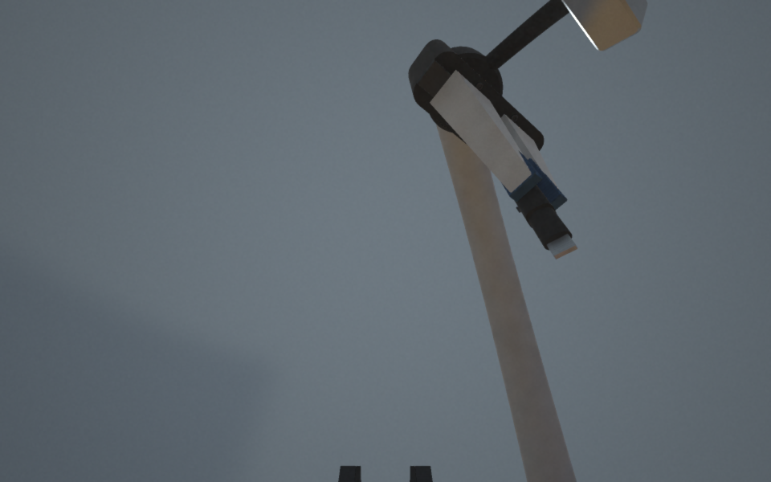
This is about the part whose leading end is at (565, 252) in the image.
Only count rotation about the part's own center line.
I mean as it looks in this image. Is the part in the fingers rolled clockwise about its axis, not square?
Yes

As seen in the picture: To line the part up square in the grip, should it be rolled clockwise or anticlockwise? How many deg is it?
15° anticlockwise

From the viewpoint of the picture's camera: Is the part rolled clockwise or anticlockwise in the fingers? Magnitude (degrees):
15° clockwise

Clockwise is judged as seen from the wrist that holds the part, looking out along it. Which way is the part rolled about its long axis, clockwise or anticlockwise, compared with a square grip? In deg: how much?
15° anticlockwise
